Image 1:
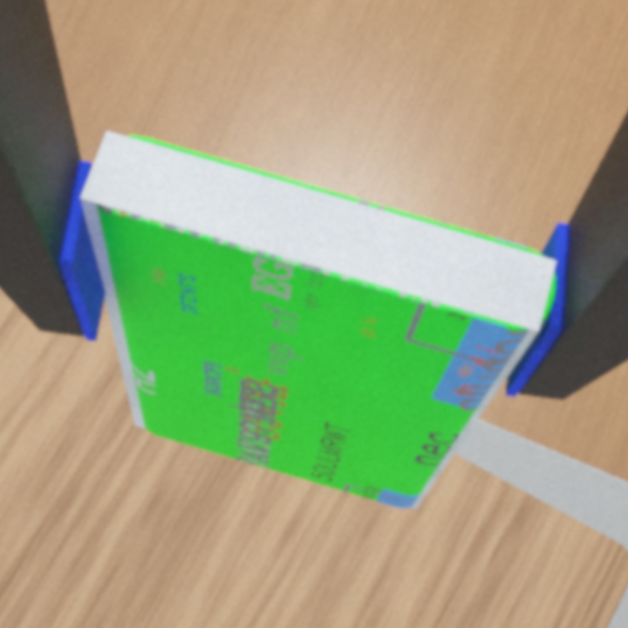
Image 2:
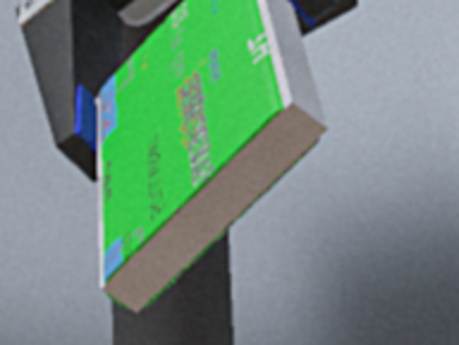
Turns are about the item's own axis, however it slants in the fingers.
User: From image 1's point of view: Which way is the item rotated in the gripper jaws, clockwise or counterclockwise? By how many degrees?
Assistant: 9.1° clockwise
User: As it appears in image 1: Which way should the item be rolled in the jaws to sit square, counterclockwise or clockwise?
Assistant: counterclockwise
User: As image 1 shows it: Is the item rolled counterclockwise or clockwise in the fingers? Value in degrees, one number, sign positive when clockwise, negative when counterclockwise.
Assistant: 9.1
